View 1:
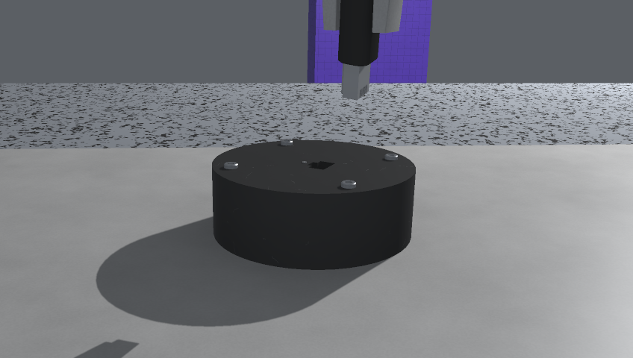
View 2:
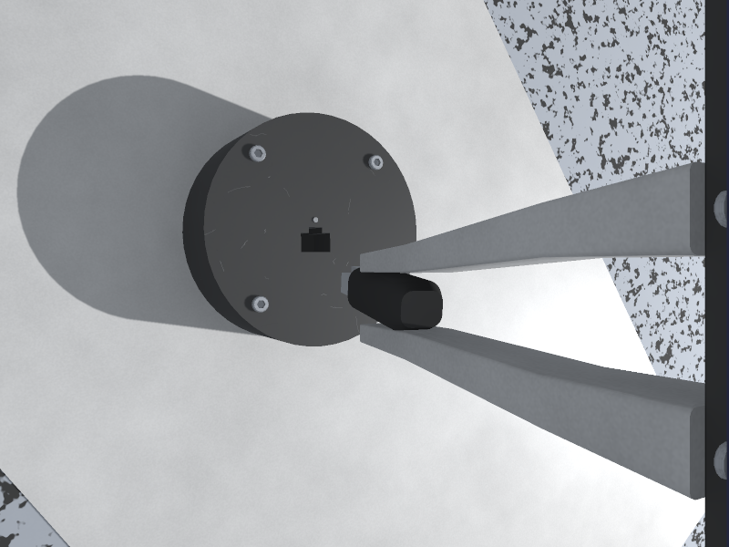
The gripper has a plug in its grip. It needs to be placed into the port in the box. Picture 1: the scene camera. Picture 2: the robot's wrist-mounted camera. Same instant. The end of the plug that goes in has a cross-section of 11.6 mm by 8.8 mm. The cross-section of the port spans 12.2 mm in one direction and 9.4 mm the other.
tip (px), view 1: x=355, y=94
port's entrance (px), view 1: x=322, y=165
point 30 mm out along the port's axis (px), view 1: x=323, y=97
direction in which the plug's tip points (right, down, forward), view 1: [-0.03, 0.87, 0.49]
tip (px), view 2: x=357, y=282
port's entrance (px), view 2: x=315, y=242
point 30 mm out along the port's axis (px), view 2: x=353, y=239
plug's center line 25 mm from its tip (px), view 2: x=383, y=293
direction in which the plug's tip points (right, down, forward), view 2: [-0.32, -0.10, 0.94]
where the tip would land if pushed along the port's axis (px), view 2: x=316, y=280
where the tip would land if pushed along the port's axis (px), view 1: x=352, y=169
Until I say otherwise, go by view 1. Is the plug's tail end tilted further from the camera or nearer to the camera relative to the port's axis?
nearer
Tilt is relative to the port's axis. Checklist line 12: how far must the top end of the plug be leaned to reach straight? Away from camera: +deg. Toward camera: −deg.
13°
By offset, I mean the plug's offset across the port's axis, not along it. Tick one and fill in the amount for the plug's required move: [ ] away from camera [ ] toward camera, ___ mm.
Away from camera, 5.7 mm
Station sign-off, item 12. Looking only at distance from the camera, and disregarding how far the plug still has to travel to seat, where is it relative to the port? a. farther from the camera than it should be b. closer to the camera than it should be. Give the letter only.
b
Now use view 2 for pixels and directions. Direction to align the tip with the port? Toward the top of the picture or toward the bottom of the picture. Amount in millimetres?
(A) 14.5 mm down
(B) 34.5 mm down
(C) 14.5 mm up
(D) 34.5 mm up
C
